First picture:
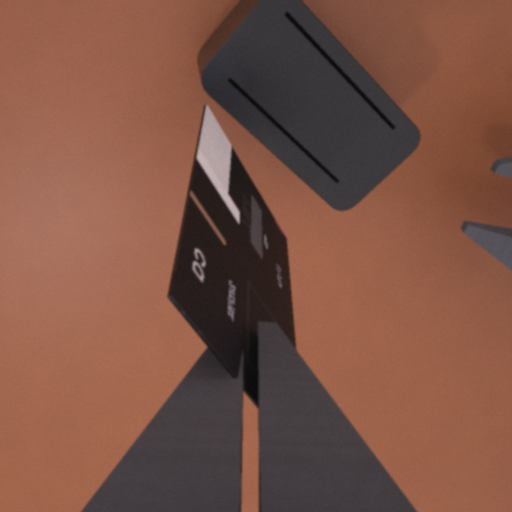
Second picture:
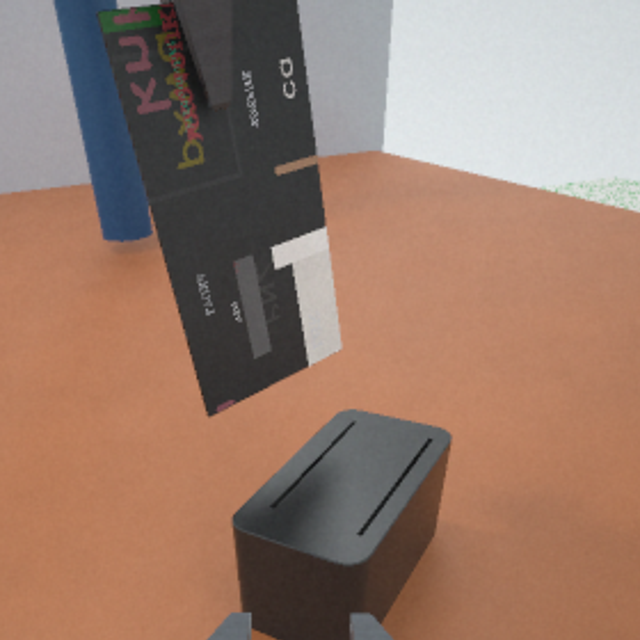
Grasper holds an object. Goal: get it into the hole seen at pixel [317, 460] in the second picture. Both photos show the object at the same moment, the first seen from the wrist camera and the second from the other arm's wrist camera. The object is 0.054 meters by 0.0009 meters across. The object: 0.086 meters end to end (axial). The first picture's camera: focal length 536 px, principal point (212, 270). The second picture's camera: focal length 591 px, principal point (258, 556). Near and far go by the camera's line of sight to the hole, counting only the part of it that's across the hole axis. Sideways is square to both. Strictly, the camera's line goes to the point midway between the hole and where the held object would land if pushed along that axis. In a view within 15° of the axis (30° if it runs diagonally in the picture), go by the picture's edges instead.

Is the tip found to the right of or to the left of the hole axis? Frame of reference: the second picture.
Left
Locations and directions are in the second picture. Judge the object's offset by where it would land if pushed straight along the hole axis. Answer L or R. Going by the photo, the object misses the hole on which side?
L
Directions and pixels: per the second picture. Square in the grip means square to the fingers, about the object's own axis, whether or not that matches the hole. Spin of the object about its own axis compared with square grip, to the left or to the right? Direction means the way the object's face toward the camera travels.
Right
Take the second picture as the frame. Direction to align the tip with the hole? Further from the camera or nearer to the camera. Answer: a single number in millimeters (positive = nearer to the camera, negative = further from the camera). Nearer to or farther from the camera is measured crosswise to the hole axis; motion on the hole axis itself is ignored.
+13.0
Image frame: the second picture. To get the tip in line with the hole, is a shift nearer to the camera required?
Yes
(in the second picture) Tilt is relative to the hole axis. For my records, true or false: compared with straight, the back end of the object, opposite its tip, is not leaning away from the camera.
False
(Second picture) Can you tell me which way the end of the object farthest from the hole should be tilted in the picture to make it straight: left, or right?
Right
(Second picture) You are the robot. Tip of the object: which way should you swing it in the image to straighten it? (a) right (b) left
b
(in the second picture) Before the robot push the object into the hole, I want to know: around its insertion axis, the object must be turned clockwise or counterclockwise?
Counterclockwise
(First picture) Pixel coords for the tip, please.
(248, 176)
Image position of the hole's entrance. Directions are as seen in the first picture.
(286, 133)
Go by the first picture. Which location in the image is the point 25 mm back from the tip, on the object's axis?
(248, 219)
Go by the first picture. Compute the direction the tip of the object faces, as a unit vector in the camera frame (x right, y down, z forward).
[0.06, -0.62, 0.79]
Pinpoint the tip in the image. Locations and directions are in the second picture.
(279, 381)
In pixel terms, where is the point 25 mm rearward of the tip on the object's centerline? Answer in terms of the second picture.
(262, 293)
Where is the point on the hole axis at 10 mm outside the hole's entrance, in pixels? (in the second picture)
(317, 431)
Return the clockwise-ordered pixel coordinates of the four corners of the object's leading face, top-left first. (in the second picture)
(211, 415), (337, 350), (339, 351), (213, 415)
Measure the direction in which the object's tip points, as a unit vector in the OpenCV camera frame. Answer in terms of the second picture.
[0.21, 0.80, 0.57]
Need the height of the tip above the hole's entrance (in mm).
19.9
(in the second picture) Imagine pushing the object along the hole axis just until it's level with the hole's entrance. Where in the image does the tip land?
(281, 440)
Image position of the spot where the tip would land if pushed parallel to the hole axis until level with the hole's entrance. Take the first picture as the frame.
(242, 156)
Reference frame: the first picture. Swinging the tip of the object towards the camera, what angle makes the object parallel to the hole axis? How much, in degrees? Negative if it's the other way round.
-4
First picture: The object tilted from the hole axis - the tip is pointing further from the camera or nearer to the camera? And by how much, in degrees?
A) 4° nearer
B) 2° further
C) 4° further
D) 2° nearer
A
